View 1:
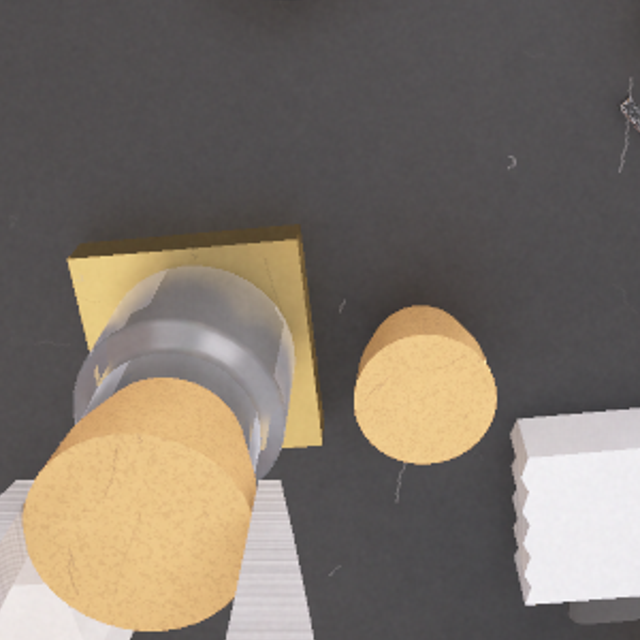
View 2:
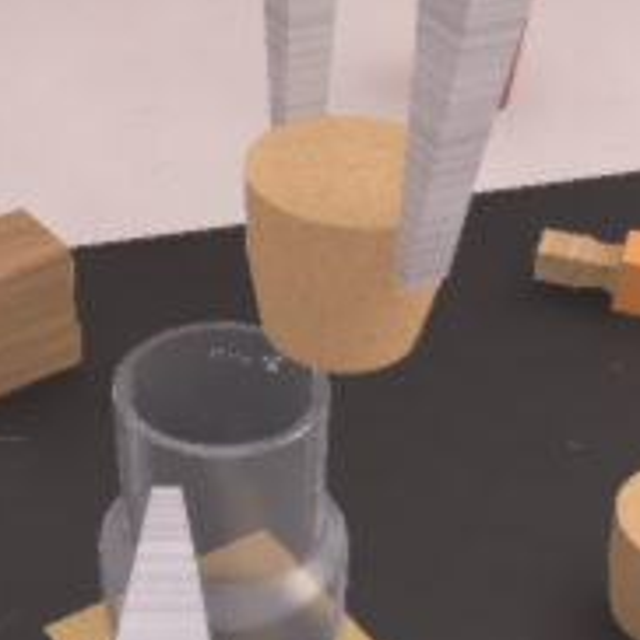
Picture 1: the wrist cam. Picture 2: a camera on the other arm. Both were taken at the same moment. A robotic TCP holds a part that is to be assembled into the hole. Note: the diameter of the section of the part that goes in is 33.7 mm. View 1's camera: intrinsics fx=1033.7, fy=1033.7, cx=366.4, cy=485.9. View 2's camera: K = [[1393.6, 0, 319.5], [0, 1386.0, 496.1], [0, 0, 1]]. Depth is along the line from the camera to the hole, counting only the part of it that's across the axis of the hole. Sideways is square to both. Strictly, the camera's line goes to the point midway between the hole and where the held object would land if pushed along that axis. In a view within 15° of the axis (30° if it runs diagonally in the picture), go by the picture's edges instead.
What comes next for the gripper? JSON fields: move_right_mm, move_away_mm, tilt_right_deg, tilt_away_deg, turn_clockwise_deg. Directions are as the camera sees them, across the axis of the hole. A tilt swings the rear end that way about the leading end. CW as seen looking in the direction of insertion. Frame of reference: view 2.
{"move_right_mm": -20.9, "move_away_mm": -2.7, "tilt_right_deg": -2, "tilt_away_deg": 0, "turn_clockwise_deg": 0}
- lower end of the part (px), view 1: (169, 447)
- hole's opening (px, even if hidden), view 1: (149, 505)
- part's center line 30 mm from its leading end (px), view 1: (141, 534)
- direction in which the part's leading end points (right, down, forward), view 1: [-0.02, -0.48, 0.88]
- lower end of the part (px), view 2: (339, 324)
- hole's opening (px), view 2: (221, 384)
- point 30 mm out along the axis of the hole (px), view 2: (218, 241)
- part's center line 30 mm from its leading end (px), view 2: (354, 173)
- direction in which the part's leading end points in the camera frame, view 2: [-0.07, 0.73, 0.68]
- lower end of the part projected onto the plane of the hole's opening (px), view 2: (337, 377)
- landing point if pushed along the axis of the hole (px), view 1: (179, 418)
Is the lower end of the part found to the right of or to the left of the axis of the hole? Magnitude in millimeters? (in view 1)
0.0 mm
